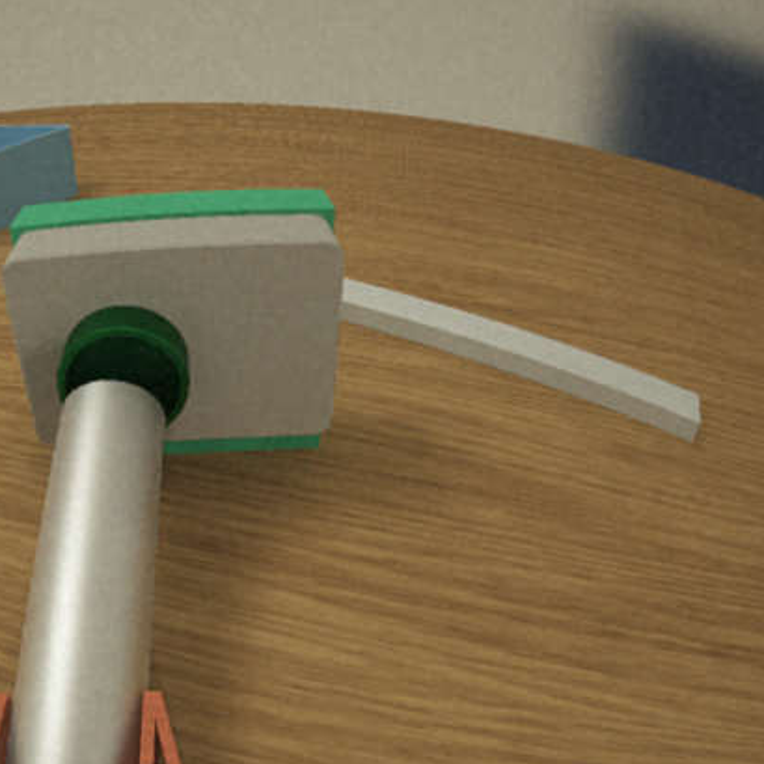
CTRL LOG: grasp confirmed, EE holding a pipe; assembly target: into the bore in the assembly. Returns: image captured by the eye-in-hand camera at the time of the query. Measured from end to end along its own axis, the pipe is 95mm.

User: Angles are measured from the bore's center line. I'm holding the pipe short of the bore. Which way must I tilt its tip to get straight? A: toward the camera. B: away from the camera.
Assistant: B
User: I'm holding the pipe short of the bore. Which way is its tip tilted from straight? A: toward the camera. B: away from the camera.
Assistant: A
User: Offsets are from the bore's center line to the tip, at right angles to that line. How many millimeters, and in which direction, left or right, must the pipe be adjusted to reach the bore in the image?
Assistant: 1.2 mm, right
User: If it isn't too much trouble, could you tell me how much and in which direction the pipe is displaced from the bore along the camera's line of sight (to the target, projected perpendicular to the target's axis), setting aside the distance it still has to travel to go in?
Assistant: 7.5 mm away from the camera
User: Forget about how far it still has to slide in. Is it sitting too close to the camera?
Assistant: No
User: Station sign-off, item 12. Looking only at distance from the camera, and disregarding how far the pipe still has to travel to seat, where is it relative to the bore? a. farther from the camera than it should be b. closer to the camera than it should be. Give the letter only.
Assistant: a
